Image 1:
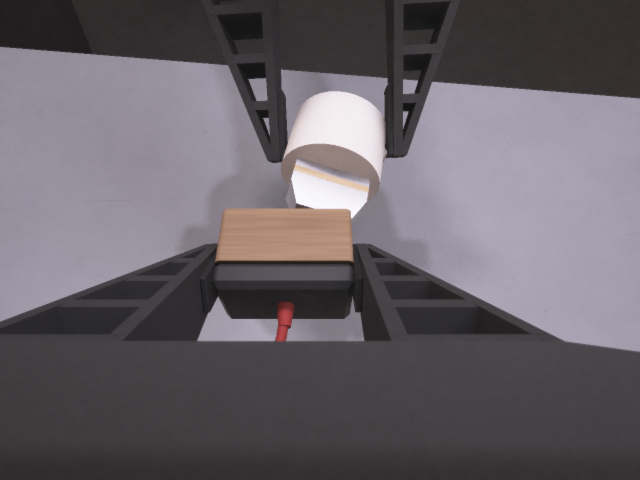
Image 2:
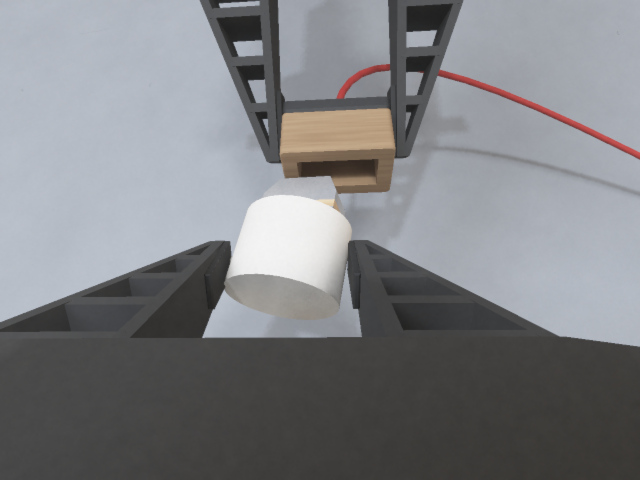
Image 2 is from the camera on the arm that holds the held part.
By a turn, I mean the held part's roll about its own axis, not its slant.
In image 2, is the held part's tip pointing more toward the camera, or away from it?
Away
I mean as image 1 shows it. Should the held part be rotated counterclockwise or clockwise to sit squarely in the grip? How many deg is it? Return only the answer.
Counterclockwise, 17 deg
